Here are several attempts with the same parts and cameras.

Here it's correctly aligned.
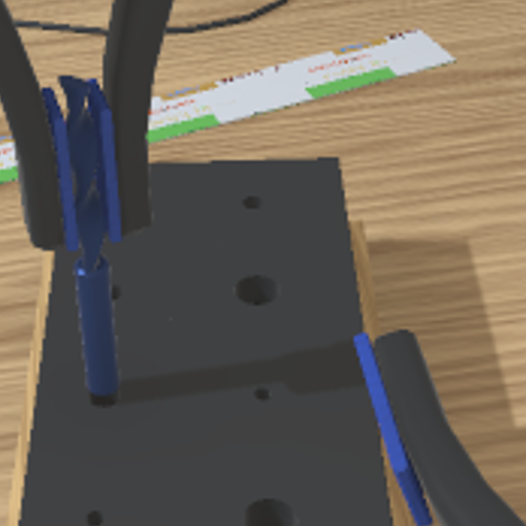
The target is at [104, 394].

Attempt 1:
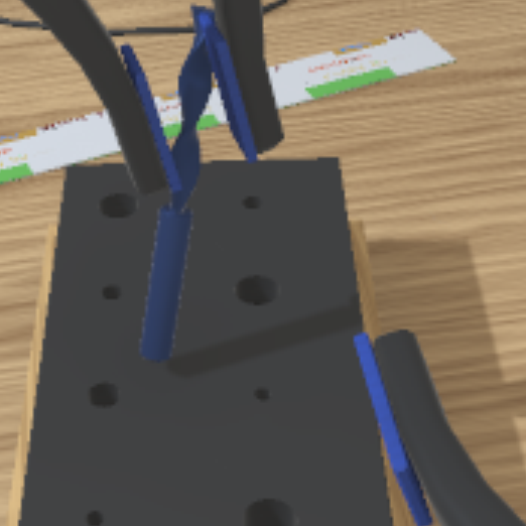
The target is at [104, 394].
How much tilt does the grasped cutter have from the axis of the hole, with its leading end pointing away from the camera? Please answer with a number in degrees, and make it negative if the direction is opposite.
-16

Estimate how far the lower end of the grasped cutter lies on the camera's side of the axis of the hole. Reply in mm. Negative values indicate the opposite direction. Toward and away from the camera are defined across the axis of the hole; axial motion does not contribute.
-4.9
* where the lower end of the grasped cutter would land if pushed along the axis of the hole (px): [156, 371]

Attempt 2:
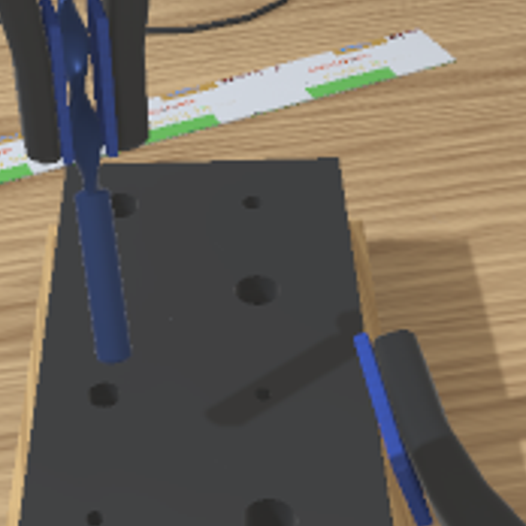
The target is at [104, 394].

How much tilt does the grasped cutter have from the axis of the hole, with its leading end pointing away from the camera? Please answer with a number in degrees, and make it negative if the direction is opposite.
-29

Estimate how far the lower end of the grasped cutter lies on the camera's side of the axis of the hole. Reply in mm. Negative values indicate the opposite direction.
9.2
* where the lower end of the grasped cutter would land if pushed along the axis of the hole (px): [121, 432]

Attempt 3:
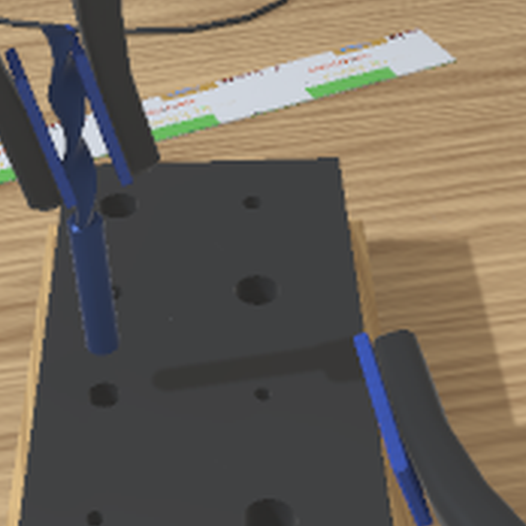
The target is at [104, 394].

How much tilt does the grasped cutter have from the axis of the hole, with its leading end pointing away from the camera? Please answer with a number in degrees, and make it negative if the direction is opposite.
0

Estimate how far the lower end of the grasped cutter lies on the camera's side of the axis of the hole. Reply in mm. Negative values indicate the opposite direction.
-1.5
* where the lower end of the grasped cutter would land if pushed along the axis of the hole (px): [107, 388]
